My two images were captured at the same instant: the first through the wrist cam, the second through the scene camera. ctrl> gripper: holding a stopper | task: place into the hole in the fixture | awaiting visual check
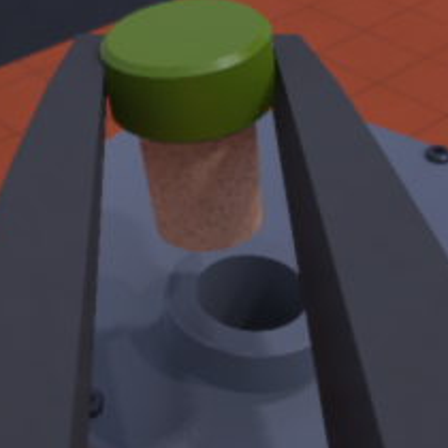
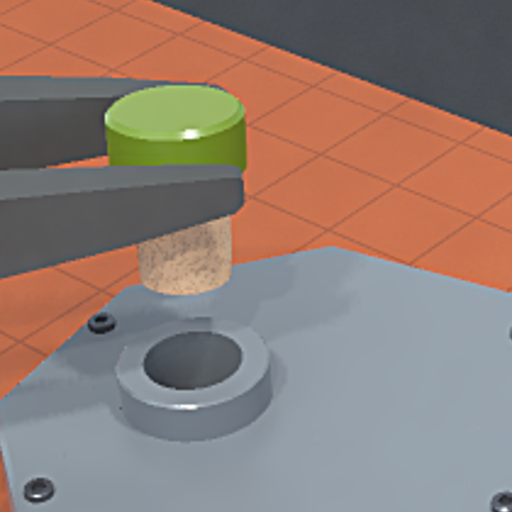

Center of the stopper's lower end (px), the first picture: [208, 218]
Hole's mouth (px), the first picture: [251, 291]
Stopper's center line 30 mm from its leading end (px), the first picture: [184, 31]
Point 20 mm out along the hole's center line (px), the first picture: [258, 181]
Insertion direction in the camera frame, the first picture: [0.00, 0.88, 0.47]
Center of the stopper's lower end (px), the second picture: [186, 274]
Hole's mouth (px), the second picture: [192, 360]
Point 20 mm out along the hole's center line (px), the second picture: [181, 261]
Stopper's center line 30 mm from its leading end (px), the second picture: [174, 109]
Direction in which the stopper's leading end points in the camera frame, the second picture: [0.01, 0.90, 0.43]
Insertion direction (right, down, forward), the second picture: [0.03, 0.83, 0.55]
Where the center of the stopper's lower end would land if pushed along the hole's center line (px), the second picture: [193, 337]
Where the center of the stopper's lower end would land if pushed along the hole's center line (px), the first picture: [206, 288]
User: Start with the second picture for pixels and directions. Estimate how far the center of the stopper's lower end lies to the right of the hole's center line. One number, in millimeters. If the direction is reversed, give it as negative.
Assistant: 0.6
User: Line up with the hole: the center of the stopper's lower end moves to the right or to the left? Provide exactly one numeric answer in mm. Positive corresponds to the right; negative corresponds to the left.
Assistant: -0.6
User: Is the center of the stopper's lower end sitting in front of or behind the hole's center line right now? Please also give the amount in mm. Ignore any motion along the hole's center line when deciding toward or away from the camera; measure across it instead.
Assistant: Behind, 6.7 mm
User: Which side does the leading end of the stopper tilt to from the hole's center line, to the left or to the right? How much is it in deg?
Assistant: Left, 3 degrees
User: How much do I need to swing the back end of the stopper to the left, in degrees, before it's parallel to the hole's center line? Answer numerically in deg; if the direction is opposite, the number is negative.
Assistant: 3
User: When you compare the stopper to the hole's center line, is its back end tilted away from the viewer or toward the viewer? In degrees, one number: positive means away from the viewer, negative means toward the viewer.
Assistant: 8
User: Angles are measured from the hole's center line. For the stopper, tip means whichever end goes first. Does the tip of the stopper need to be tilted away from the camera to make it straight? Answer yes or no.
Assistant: yes
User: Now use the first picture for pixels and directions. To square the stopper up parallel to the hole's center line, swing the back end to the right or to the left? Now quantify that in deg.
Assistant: Right, 8 degrees
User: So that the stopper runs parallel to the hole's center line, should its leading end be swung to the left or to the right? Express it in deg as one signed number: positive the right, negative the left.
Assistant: -8
